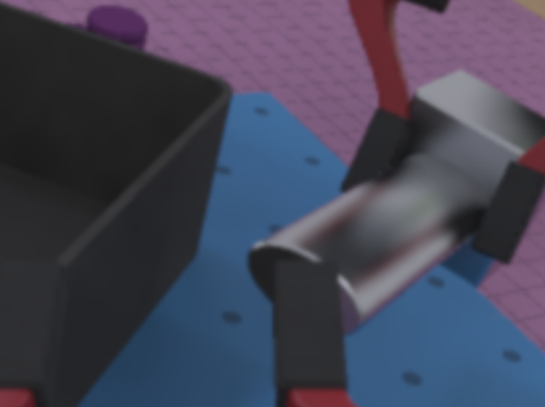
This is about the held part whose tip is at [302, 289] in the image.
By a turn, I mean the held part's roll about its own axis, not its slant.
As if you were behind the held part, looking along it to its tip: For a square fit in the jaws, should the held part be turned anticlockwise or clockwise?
clockwise
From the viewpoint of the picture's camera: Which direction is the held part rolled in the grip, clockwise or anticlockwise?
clockwise
